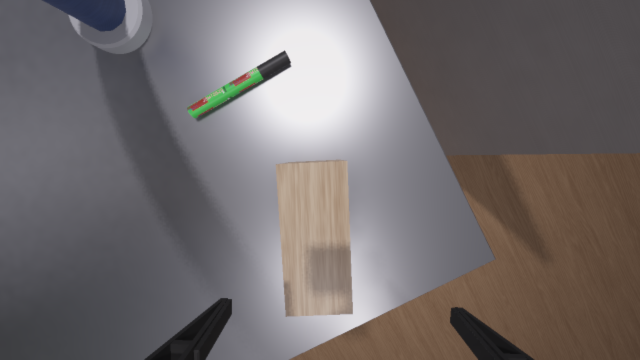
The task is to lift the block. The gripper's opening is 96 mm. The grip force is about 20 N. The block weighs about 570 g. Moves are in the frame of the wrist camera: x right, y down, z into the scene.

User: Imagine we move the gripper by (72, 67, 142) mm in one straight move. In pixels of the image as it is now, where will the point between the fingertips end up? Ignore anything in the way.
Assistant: (399, 301)

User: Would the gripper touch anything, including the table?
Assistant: Yes
